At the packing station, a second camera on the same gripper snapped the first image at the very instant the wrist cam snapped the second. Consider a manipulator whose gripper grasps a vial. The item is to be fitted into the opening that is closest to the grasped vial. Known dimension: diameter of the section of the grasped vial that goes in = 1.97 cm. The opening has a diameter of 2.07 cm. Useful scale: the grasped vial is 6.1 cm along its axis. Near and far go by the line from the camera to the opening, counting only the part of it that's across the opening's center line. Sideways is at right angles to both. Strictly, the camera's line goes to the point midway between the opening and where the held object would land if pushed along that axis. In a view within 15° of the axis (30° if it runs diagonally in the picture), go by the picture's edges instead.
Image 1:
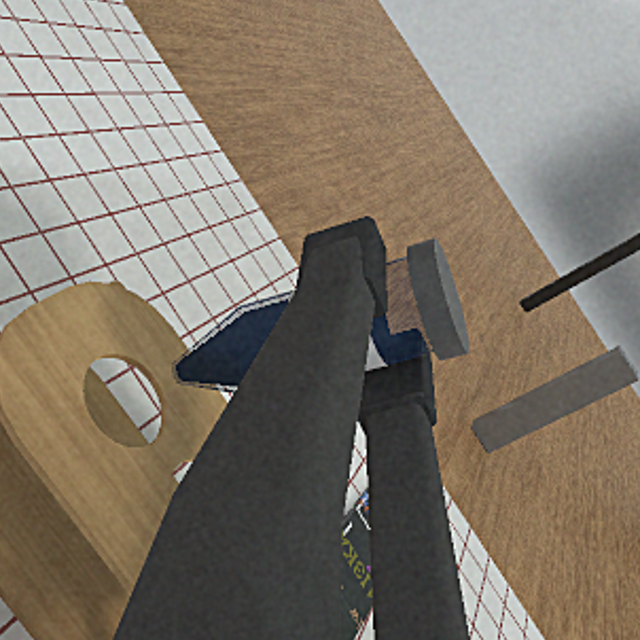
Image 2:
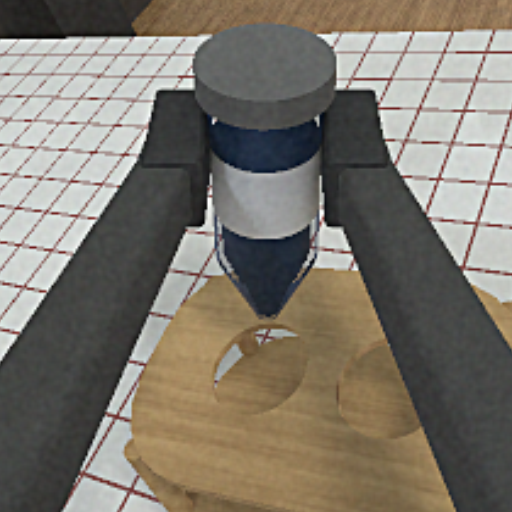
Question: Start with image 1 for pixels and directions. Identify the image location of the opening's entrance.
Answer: [127, 399]

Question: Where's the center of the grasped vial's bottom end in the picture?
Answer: [178, 372]

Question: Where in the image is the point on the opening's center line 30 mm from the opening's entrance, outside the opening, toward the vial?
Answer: [230, 331]

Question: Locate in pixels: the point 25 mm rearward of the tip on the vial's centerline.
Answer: [286, 341]

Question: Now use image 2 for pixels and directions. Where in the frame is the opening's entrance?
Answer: [259, 366]

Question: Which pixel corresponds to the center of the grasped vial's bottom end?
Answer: [267, 310]

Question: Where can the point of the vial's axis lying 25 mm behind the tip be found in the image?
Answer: [266, 219]

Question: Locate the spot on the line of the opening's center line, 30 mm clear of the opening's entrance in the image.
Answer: [204, 270]

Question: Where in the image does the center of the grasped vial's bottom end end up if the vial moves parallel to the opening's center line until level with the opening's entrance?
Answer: [279, 334]

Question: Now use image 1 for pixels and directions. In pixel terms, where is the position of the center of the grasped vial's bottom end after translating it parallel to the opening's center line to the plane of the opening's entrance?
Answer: [152, 389]

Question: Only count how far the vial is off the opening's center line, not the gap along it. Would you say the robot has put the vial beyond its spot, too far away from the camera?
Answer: Yes

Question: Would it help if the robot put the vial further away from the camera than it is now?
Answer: No

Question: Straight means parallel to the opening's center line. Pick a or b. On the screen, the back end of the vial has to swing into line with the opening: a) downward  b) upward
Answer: b

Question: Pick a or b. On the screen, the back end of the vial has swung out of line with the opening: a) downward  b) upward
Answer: a

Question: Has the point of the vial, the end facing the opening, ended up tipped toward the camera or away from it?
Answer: Toward the camera

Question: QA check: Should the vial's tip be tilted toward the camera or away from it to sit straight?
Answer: The tip should be tilted 10° away from the camera.
